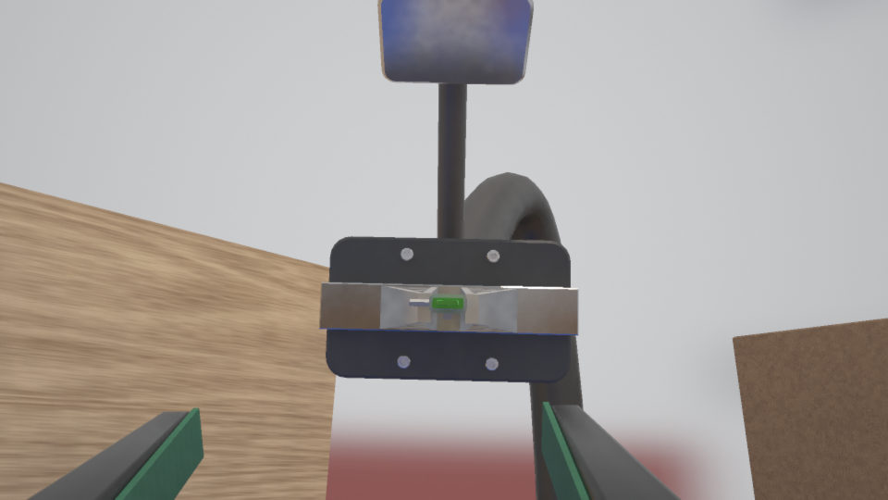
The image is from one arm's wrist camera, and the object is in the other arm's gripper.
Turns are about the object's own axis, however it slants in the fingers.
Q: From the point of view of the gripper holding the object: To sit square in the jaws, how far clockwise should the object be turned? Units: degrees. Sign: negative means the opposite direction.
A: 0
